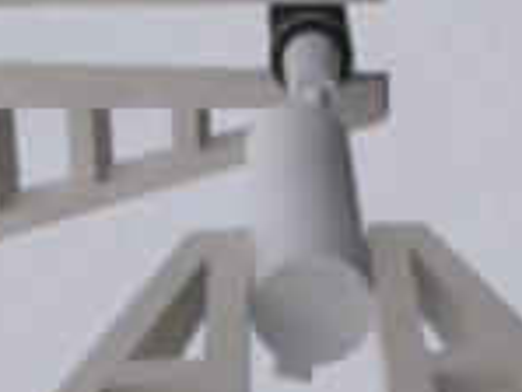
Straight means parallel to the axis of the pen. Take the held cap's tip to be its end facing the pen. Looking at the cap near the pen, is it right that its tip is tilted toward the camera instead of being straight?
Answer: Yes

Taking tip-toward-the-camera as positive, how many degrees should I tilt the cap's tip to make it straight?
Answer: -5 degrees

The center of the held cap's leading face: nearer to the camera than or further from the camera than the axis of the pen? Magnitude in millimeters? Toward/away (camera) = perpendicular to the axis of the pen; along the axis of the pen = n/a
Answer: nearer, 2.6 mm

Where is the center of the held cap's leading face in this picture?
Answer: [297, 148]

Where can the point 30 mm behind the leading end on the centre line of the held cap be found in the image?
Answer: [312, 300]

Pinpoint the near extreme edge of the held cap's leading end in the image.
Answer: [294, 100]

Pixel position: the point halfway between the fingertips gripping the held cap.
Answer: [308, 249]

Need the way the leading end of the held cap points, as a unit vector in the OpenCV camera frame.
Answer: [-0.02, -0.36, 0.93]

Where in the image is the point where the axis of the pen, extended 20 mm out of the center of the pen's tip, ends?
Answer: [324, 197]

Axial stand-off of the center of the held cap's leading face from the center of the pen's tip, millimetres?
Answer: 13.4 mm

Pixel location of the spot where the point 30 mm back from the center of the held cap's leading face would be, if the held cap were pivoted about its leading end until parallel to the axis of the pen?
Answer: [304, 269]

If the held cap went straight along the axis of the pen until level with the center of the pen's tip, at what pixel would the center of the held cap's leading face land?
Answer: [295, 106]

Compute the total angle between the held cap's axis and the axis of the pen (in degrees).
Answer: 5 degrees
